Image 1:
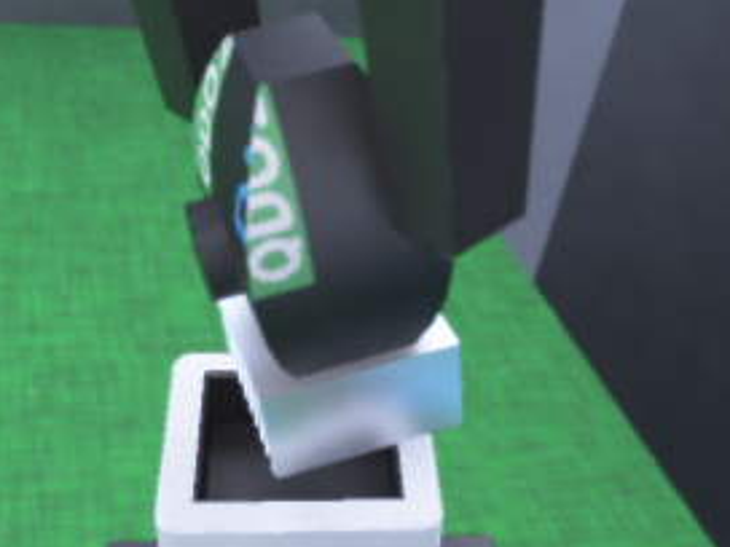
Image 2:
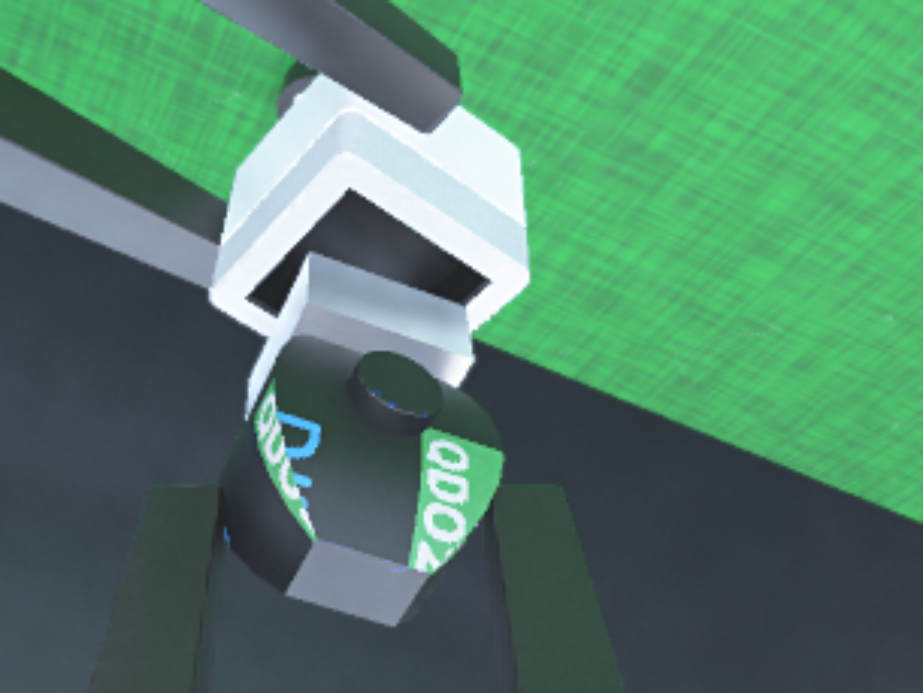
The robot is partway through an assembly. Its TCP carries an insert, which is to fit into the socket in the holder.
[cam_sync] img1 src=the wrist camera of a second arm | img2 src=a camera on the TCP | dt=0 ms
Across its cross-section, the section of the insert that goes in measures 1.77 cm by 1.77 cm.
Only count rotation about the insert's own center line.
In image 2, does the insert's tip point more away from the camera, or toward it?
Away
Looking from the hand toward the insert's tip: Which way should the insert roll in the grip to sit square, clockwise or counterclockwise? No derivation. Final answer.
Counterclockwise
